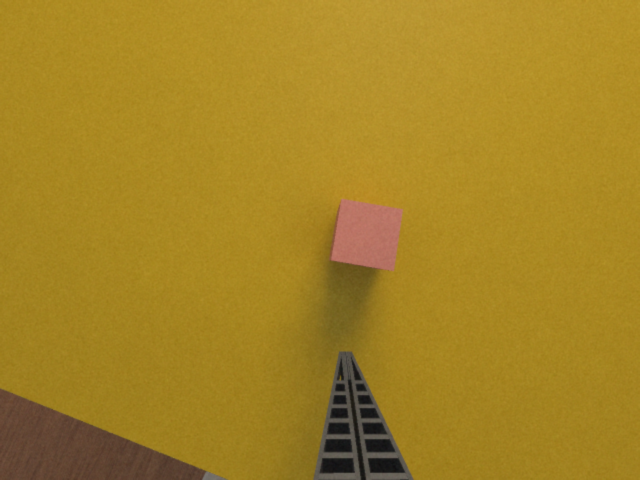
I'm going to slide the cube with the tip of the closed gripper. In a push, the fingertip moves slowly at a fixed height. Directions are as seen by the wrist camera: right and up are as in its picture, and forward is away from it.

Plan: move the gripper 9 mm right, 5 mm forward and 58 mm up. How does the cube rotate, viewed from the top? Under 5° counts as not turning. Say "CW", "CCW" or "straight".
straight

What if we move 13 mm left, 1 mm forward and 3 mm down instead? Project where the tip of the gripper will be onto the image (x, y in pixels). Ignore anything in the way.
(322, 365)

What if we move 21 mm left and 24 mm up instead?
(308, 317)

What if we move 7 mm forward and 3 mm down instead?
(343, 359)

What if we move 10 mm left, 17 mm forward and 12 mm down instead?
(326, 366)

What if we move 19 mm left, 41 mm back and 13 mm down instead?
(306, 444)
